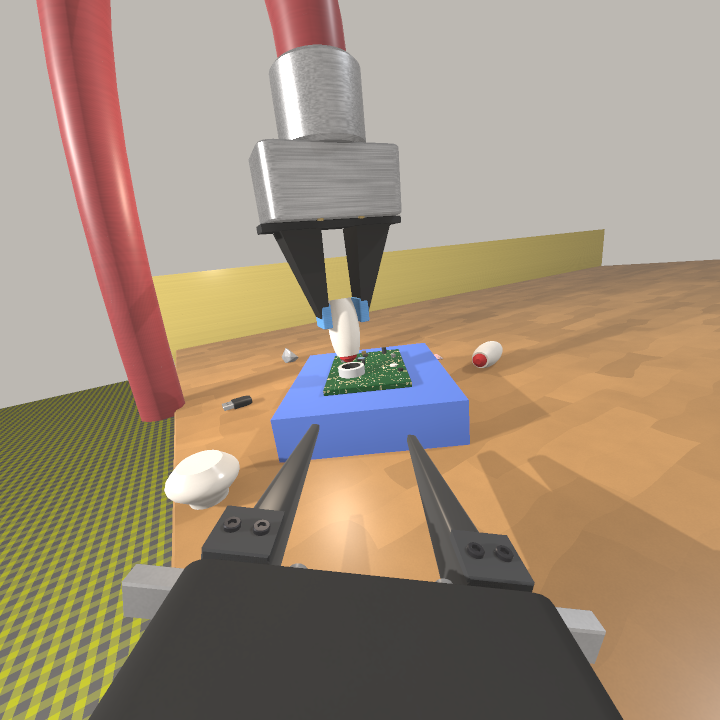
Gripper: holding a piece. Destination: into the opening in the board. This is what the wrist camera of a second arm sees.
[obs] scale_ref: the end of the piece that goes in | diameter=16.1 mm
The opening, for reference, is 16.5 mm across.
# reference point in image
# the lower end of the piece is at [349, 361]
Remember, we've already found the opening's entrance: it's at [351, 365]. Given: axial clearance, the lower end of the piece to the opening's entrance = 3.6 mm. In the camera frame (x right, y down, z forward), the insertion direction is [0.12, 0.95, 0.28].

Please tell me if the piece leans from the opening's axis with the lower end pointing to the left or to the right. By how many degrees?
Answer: Right, 1 degree
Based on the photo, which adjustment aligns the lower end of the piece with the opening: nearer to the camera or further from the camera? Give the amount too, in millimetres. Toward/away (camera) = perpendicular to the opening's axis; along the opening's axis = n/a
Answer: Unclear from this view: probably between 4.0 mm nearer and 9.0 mm further. A closer look or another angle would help.
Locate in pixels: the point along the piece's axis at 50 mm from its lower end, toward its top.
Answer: [340, 307]
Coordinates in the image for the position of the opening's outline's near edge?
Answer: [351, 368]
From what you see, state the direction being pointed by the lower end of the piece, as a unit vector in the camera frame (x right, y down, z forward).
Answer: [0.15, 0.97, 0.18]
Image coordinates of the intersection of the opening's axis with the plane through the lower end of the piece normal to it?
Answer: [350, 362]
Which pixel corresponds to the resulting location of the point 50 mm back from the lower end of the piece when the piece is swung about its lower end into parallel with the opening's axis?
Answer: [342, 308]
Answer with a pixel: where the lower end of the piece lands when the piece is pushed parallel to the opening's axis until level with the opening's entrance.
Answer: [349, 365]
